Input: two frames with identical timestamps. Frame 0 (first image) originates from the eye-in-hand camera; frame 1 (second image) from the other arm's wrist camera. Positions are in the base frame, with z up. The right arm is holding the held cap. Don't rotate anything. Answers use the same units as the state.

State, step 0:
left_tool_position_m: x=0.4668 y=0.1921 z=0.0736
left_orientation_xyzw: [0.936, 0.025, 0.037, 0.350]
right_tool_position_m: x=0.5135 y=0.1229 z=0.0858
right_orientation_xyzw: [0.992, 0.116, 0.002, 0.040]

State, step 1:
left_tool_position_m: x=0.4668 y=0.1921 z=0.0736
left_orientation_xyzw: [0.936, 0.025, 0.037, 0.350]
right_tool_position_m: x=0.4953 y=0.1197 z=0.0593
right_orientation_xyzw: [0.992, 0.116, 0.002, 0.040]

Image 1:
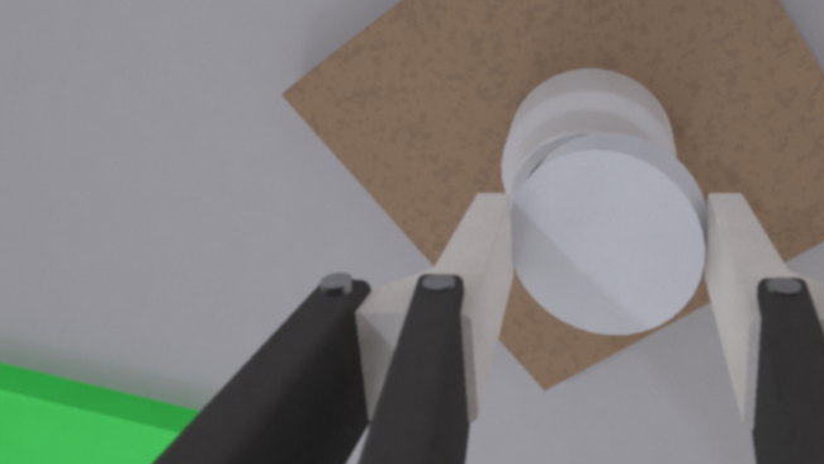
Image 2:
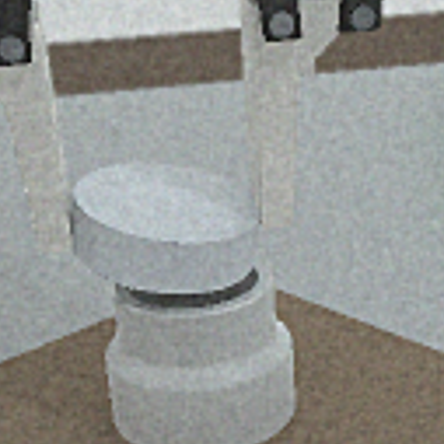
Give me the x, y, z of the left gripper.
x=0.4668 y=0.1921 z=0.0736
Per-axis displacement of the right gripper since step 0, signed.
x=-0.0182 y=-0.0032 z=-0.0265
